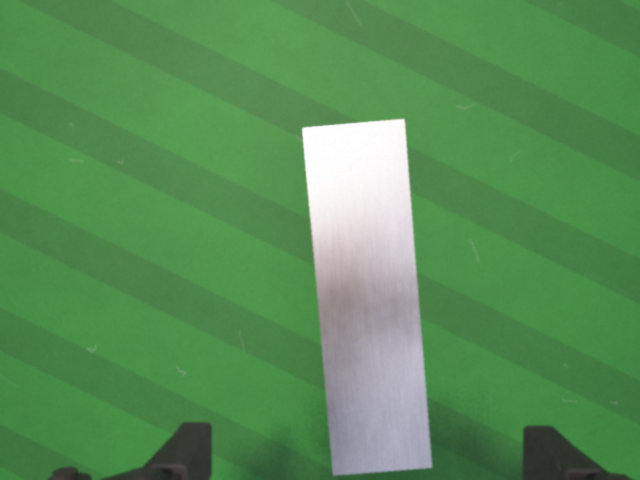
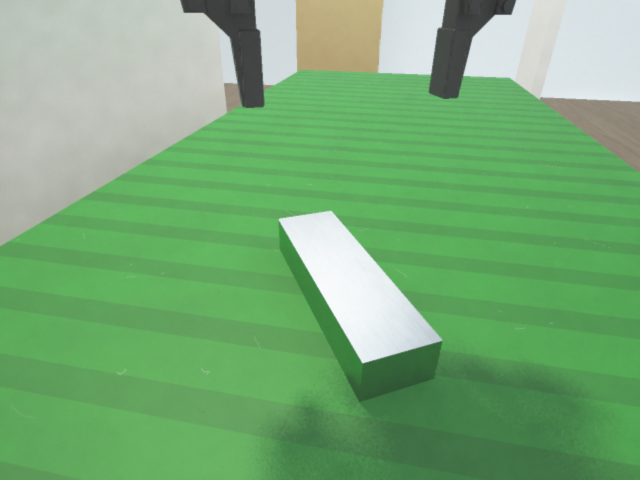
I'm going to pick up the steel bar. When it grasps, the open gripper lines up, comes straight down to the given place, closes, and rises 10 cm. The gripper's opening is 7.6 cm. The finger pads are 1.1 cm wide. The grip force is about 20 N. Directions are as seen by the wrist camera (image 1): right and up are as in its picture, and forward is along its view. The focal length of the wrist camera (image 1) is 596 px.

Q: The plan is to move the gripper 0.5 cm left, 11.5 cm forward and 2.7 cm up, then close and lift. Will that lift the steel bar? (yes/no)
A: yes

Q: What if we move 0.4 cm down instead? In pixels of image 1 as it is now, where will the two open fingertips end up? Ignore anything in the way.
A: (212, 467) and (522, 471)
